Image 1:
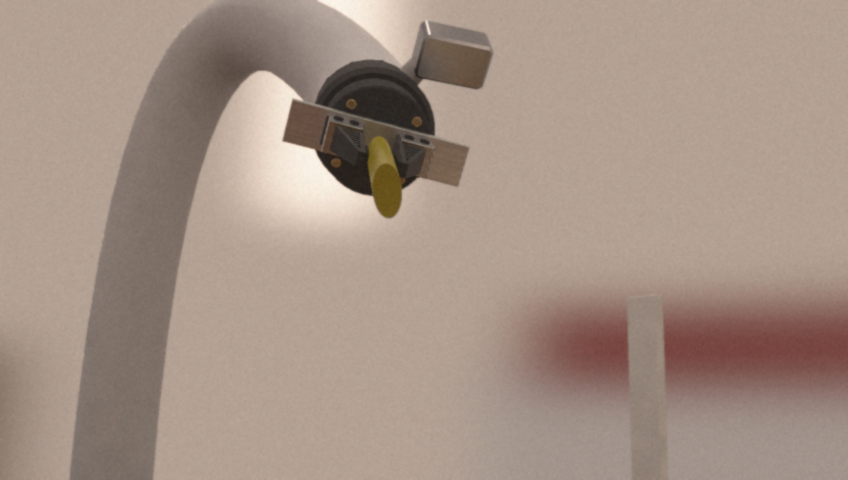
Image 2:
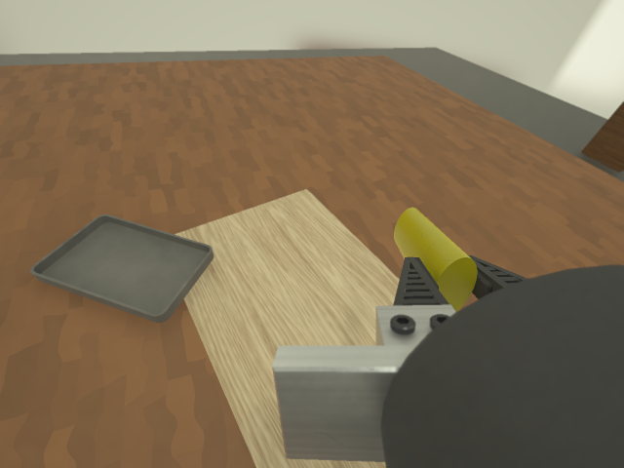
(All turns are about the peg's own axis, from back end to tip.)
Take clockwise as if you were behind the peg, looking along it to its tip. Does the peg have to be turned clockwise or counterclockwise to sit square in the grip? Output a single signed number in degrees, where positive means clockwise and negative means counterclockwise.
-19

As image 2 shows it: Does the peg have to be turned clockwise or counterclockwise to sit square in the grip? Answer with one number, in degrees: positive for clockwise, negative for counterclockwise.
-19

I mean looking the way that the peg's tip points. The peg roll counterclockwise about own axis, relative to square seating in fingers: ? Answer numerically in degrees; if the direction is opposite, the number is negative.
-19

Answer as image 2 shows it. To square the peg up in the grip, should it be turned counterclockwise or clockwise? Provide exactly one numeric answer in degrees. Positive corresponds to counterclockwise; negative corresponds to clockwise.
19
